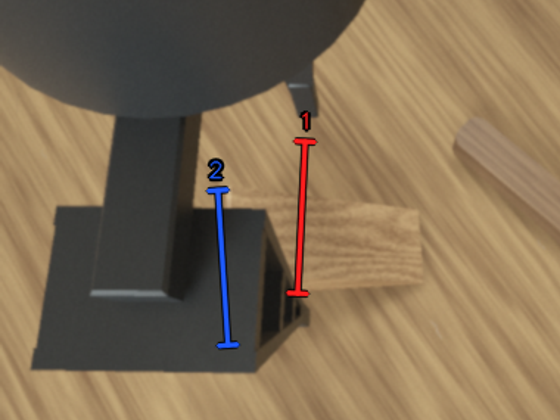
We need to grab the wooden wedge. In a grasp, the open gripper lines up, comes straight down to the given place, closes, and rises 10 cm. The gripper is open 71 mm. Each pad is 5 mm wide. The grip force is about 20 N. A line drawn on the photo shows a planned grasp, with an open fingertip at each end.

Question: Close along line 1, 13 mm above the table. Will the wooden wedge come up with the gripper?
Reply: Yes.
